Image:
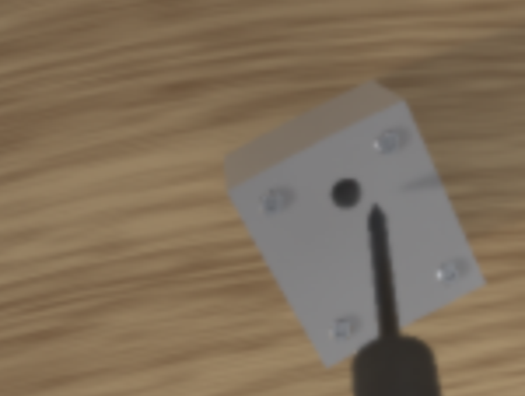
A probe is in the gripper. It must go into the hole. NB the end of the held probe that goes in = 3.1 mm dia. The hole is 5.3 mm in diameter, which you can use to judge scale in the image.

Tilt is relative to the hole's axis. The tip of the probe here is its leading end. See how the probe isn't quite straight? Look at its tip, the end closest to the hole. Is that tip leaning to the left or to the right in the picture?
Right
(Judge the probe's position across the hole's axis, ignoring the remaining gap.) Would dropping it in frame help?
No
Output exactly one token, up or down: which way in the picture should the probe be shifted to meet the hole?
up
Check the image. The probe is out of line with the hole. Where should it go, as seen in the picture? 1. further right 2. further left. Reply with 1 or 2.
2
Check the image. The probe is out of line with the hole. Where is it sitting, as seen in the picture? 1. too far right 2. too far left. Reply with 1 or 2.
1
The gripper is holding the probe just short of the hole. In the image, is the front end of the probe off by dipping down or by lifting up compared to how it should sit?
up
